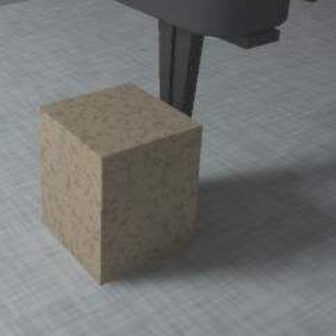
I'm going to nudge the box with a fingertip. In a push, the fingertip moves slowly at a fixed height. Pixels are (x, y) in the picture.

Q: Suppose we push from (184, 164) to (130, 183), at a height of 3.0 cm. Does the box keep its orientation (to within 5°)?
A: Yes.
